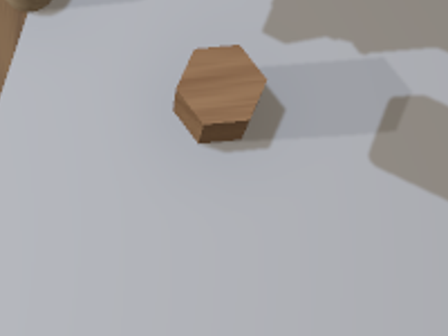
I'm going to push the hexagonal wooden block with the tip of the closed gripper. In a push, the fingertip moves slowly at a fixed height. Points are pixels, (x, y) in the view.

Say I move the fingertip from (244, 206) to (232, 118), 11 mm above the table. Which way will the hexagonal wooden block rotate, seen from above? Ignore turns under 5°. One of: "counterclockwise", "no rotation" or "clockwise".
counterclockwise
